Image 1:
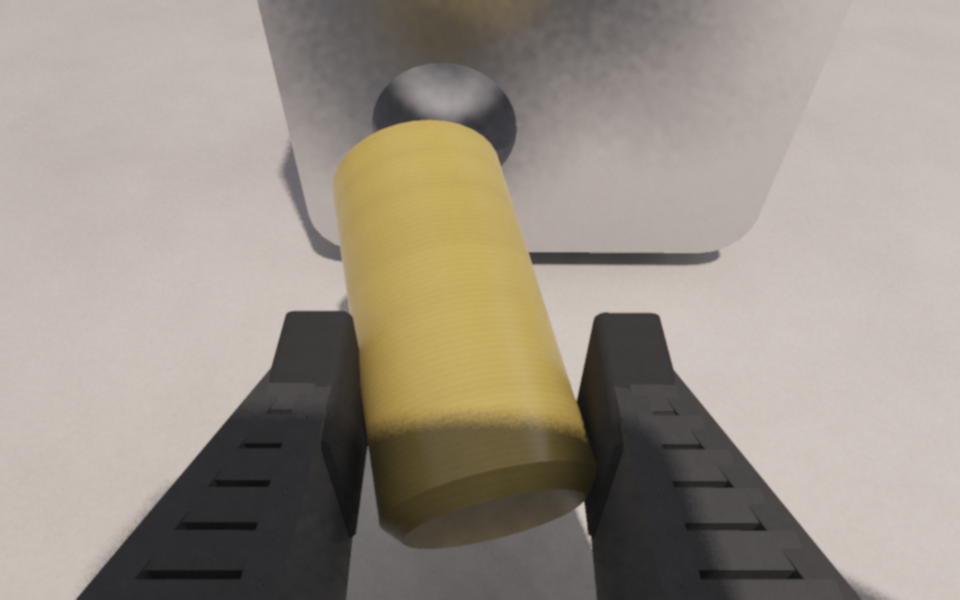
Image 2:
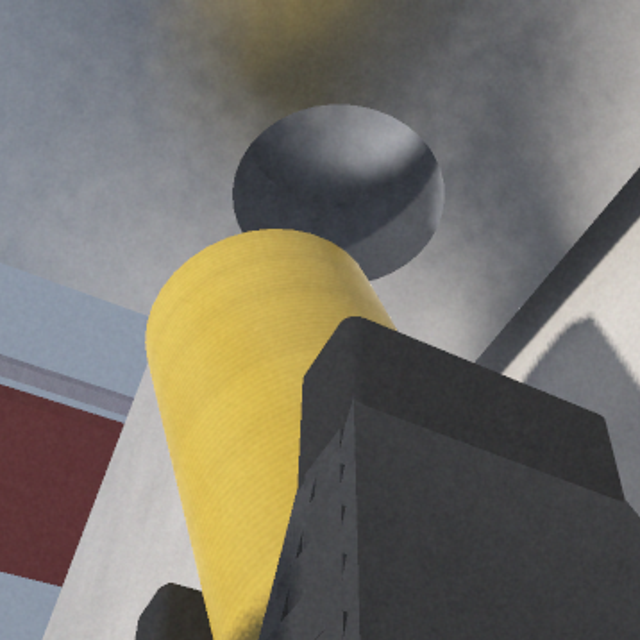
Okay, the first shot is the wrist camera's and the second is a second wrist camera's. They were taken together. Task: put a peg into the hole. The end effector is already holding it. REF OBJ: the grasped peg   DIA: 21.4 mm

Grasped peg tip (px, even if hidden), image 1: (415, 173)
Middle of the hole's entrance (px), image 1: (444, 130)
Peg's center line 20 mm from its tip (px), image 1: (445, 304)
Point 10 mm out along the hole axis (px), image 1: (442, 169)
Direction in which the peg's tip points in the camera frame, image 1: [-0.22, -0.84, 0.50]
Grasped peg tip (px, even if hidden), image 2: (259, 323)
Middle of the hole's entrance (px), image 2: (338, 202)
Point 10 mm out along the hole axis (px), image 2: (340, 259)
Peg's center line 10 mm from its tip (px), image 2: (285, 387)
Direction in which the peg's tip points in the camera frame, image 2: [-0.29, -0.63, 0.72]
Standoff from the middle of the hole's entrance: 20.6 mm
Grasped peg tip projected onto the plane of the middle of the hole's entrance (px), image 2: (267, 196)
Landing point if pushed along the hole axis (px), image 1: (424, 89)
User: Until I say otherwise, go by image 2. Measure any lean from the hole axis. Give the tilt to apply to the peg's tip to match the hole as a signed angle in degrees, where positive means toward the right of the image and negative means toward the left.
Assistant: +15°
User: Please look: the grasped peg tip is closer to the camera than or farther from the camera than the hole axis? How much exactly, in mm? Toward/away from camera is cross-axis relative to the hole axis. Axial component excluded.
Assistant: 0.4 mm closer
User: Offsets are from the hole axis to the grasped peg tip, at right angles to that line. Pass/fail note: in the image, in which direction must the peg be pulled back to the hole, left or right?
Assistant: Right
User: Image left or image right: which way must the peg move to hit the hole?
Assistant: Image right
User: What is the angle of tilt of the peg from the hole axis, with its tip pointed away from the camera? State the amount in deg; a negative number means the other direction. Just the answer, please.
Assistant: 7
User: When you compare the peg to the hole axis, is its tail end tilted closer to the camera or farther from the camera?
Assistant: Closer
